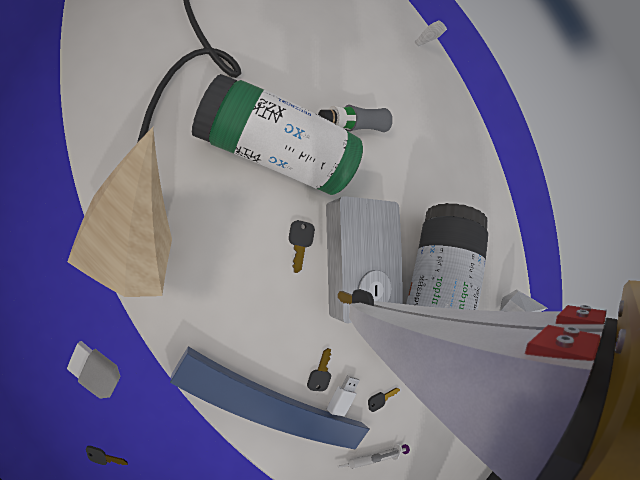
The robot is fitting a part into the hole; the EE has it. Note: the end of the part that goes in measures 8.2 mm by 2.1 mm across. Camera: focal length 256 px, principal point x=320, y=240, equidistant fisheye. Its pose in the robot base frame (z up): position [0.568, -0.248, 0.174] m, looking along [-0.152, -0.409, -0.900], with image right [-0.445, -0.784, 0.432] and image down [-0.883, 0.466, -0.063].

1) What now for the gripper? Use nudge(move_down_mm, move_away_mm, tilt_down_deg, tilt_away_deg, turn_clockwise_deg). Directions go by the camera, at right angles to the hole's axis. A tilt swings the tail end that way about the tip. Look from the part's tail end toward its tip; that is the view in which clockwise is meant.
nudge(-8.8, 32.3, -5, 0, 2)
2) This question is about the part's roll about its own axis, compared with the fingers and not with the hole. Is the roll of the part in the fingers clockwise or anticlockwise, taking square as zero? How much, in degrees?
Hard to tell from this view: somewhere between 6.0° clockwise and 22.0° anticlockwise. I'd look again from closer, or from another side.
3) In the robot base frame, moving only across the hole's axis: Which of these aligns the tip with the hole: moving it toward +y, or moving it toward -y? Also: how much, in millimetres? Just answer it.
29 mm -y
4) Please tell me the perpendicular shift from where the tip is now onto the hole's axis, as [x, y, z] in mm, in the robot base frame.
[-15.9, -29.5, 0.0]
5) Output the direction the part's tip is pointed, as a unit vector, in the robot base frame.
[0.06, -0.06, -1.00]
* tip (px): x=338, y=295
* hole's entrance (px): x=376, y=290
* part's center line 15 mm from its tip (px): x=350, y=301
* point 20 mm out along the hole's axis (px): x=394, y=293
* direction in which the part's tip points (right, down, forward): [-0.41, -0.02, 0.91]
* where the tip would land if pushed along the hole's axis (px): x=336, y=295
